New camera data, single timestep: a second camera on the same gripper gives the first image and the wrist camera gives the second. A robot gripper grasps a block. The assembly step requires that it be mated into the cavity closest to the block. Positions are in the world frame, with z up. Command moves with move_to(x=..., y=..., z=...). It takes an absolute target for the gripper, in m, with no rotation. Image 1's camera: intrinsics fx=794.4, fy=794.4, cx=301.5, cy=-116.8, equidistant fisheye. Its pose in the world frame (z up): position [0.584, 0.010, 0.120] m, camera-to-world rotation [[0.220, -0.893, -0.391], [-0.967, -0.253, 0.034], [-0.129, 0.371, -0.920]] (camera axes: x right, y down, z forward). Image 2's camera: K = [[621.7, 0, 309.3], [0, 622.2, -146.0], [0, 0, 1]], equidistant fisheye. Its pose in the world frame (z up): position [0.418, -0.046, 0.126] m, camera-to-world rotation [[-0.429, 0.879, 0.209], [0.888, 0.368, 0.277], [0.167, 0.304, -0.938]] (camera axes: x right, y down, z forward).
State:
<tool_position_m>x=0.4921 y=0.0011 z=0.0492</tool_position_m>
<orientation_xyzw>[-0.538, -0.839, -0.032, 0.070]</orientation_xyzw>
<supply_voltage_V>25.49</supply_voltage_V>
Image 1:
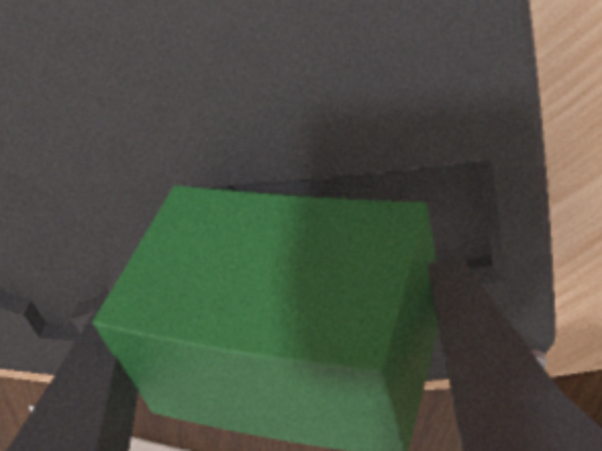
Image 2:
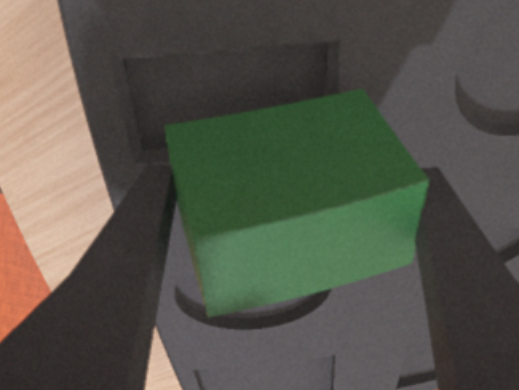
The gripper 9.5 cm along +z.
move_to(x=0.4921, y=0.0011, z=0.1442)
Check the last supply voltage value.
25.49 V
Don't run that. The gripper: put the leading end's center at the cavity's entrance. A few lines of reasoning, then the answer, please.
Now at x=0.4921 y=0.0011 z=0.0492
Move by x=-0.0030 y=-0.0085 z=-0.0071
x: 0.4921 - 0.0030 = 0.4891
y: 0.0011 - 0.0085 = -0.0074
z: 0.0492 - 0.0071 = 0.0421
Answer: move_to(x=0.4891, y=-0.0074, z=0.0421)
